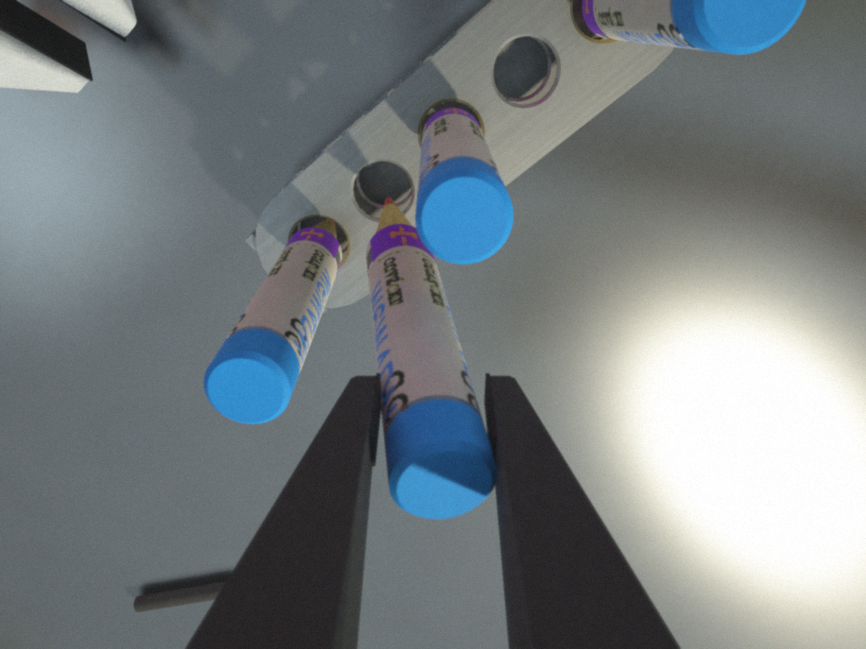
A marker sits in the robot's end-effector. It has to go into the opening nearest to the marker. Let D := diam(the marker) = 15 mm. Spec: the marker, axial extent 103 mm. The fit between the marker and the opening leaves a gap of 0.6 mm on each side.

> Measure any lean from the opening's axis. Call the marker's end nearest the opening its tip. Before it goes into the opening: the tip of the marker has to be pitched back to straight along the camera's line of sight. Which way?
Away from the lens

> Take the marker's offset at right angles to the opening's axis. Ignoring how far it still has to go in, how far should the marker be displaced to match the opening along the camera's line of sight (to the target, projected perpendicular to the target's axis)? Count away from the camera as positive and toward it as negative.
-1.3 mm

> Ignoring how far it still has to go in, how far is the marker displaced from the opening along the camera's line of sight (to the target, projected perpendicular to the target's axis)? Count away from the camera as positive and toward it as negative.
+1.3 mm

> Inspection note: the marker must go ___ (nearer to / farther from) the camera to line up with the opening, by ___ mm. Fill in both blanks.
Nearer to, 1.3 mm

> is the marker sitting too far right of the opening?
yes

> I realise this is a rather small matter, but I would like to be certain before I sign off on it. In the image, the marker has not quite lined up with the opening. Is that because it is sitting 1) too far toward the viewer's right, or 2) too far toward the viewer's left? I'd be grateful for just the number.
1

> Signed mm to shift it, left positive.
2.1 mm

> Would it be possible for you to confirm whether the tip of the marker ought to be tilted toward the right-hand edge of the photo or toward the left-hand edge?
It ought to be tilted toward the right-hand edge.

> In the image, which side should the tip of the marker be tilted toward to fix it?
Right

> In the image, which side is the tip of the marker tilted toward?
Left
